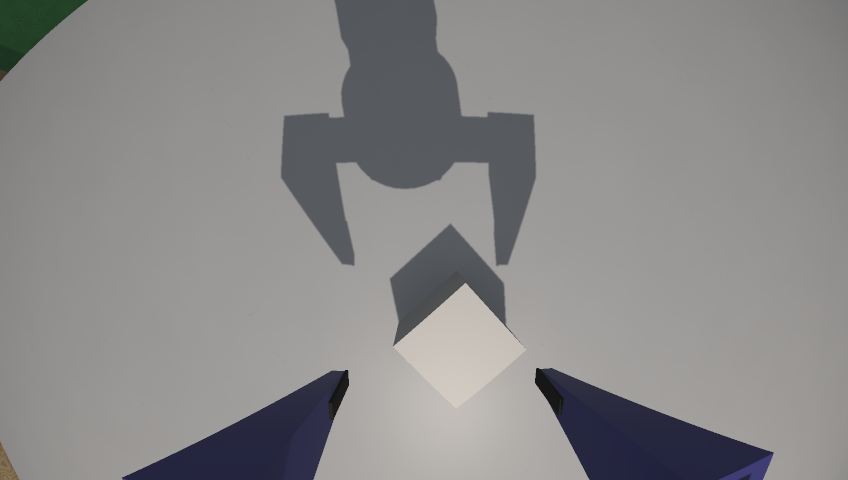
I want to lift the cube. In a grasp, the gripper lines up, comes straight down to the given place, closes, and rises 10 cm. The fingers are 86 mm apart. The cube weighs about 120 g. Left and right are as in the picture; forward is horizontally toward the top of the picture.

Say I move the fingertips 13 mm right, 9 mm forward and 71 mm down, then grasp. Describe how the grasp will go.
It's held firmly, and lifts cleanly.
